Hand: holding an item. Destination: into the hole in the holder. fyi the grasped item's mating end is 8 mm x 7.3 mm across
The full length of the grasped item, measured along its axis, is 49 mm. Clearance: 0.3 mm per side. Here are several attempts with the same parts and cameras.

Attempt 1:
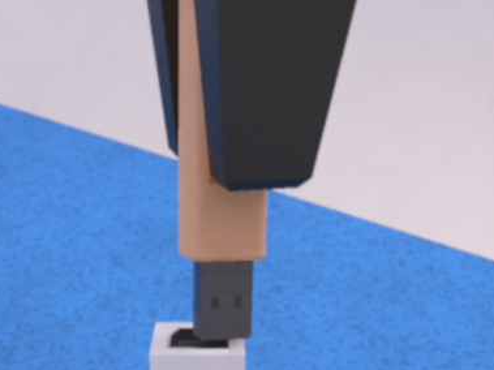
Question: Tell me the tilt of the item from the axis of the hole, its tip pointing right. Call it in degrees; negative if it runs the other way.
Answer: -0.5
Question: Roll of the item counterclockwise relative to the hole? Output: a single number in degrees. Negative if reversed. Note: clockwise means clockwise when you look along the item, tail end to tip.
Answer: 16.2
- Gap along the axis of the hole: 0.9 mm

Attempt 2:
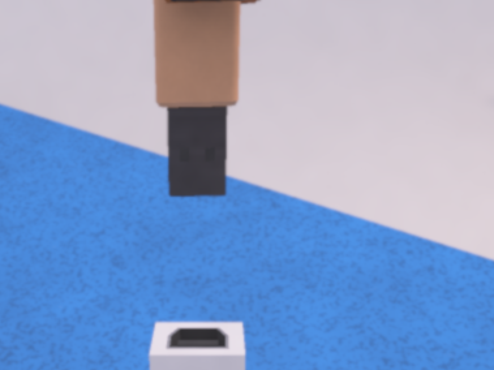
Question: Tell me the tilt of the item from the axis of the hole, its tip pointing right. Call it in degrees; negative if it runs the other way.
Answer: 0.0
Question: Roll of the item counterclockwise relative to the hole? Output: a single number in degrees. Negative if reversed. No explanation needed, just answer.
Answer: 0.0
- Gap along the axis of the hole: 22.8 mm

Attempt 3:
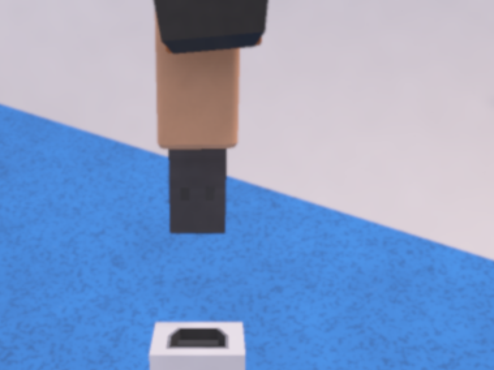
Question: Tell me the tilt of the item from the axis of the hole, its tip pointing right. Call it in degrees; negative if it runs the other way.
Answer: -0.2
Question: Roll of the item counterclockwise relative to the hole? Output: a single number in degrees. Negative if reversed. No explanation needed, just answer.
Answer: 0.0
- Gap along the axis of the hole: 17.5 mm
